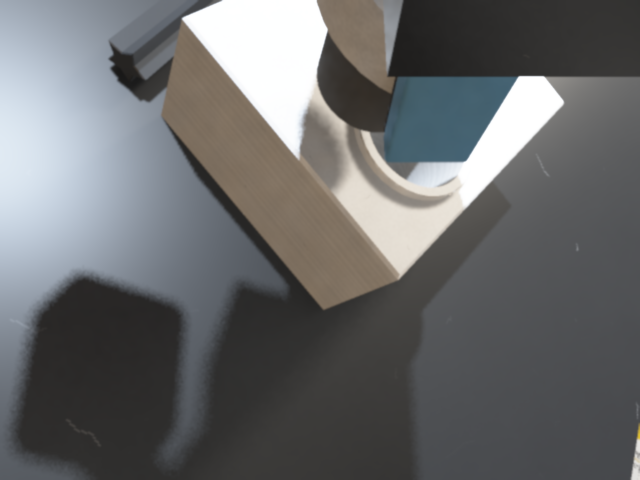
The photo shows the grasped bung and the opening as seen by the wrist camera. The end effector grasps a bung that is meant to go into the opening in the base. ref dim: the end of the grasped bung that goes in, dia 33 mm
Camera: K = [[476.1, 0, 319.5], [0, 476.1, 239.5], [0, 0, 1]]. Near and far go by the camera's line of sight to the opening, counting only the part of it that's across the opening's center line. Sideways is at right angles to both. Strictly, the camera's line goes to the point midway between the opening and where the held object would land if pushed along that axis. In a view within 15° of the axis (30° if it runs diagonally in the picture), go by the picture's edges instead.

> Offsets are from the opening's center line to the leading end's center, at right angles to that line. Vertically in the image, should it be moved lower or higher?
Lower

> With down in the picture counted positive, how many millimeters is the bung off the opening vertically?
-19.1 mm

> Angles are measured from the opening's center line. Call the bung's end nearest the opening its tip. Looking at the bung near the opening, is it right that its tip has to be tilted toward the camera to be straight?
Yes

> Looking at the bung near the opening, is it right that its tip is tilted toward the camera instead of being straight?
No

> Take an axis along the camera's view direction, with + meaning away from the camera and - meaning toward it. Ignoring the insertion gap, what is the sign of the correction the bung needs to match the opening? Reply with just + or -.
+
